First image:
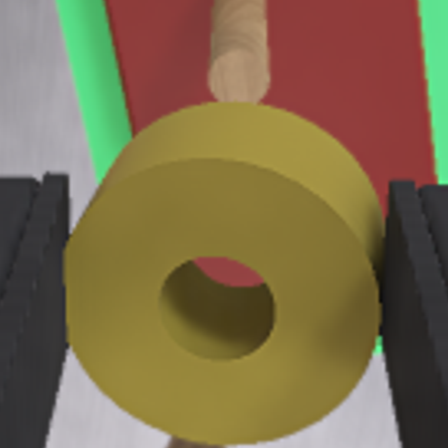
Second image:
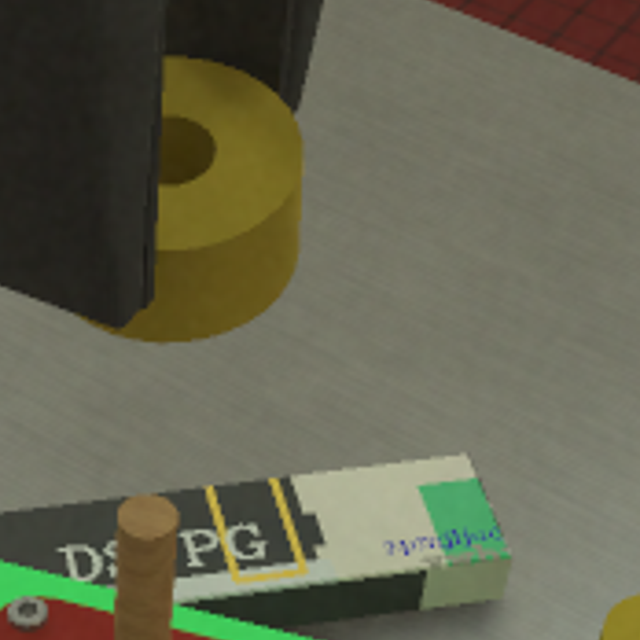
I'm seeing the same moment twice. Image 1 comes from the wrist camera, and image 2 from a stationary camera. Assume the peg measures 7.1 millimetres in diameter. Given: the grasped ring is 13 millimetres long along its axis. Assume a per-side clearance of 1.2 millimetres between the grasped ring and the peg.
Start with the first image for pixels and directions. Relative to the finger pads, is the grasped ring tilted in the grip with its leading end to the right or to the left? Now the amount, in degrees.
8° right
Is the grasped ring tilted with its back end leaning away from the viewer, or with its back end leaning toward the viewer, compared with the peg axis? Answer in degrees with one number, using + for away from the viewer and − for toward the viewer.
0
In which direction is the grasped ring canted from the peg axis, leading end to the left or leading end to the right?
Right
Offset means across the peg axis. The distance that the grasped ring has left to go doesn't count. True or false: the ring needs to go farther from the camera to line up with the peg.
False
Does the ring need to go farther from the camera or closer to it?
Closer to the camera, by 1 mm.
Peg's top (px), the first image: [239, 79]
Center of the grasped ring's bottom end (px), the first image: [238, 239]
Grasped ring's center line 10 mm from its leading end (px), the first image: [222, 291]
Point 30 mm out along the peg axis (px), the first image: [238, 182]
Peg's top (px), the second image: [147, 516]
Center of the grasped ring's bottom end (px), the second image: [169, 246]
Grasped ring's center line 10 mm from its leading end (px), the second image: [167, 174]
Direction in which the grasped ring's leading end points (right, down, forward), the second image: [0.03, 0.55, 0.83]
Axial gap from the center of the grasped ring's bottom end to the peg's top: 40 mm
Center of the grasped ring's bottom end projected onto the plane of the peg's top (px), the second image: [156, 519]
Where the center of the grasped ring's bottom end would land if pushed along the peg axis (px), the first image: [238, 88]
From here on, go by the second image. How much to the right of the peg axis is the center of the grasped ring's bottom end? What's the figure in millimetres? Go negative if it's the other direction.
1
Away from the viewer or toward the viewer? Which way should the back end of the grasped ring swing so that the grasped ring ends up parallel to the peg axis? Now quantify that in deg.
7° away
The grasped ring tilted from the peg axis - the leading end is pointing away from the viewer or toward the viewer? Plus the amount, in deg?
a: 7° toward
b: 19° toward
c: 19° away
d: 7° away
d
